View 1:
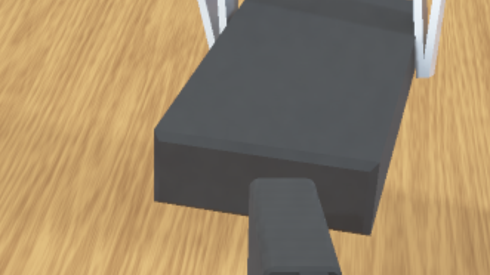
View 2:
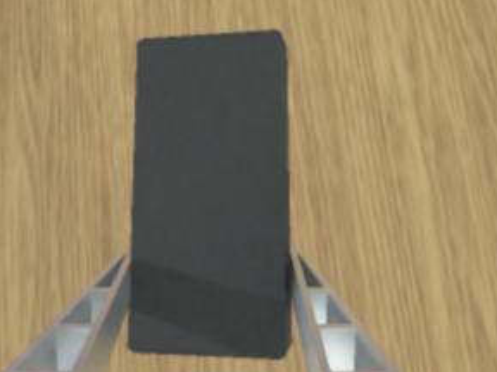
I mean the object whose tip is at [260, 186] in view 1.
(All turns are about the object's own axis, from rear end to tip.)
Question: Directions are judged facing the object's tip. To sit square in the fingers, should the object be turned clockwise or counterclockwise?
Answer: Counterclockwise

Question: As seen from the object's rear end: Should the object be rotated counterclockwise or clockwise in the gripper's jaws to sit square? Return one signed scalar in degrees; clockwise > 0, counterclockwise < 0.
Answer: 11
